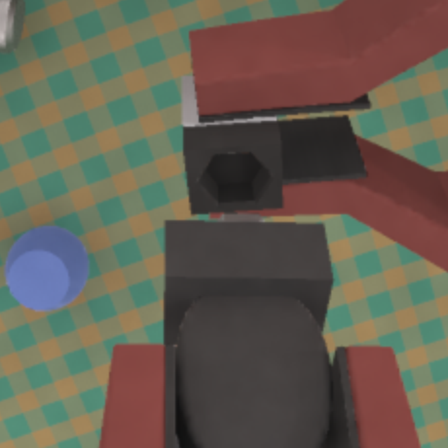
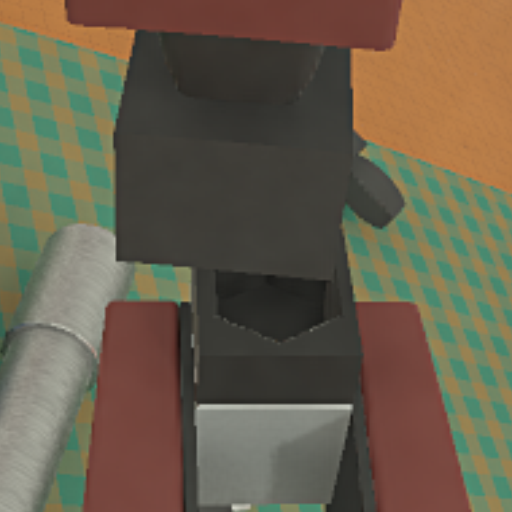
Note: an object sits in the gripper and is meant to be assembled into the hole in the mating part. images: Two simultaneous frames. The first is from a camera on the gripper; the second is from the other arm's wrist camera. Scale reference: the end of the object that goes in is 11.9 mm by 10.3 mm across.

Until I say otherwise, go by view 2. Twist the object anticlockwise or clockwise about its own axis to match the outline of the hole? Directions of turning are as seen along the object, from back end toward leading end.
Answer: anticlockwise

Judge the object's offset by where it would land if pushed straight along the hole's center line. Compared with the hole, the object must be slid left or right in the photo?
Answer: Right

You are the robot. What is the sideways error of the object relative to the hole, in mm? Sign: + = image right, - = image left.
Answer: -4.5 mm

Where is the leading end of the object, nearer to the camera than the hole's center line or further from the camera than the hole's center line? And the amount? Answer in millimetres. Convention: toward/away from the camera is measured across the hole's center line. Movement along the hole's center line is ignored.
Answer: nearer, 0.7 mm

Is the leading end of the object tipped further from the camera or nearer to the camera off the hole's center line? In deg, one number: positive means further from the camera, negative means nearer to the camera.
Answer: 0
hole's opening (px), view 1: [234, 180]
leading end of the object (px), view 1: [239, 234]
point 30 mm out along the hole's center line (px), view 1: [244, 308]
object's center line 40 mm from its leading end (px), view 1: [254, 432]
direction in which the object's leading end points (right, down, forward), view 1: [-0.02, -0.83, 0.56]
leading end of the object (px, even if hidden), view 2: [230, 215]
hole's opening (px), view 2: [275, 287]
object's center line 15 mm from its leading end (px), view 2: [241, 74]
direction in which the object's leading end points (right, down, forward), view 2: [0.00, 0.61, 0.80]
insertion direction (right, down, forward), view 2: [0.00, 0.61, 0.80]
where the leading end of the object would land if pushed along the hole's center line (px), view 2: [225, 288]
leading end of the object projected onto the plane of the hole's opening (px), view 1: [236, 200]

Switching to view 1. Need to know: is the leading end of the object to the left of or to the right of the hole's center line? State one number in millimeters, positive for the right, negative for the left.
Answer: 0.1
